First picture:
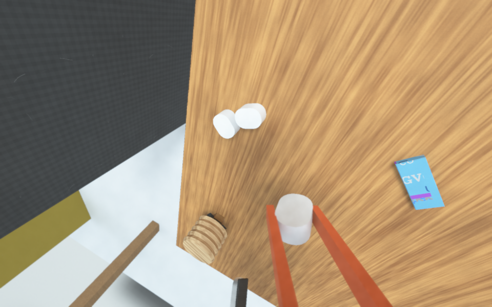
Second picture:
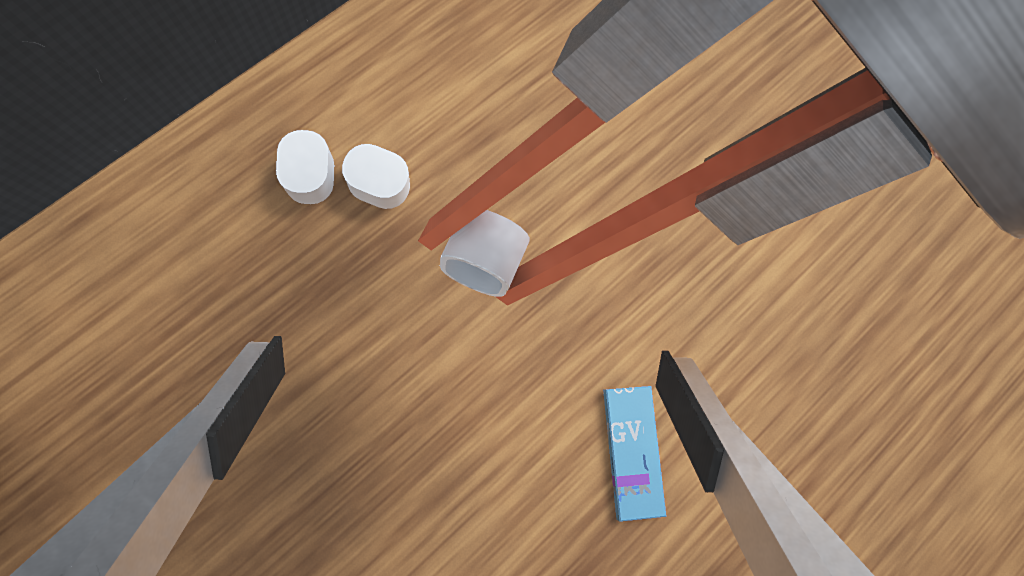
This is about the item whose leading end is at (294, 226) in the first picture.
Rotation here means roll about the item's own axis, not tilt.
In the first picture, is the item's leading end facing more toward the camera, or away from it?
away
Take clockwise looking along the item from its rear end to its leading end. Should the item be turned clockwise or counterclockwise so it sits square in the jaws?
counterclockwise
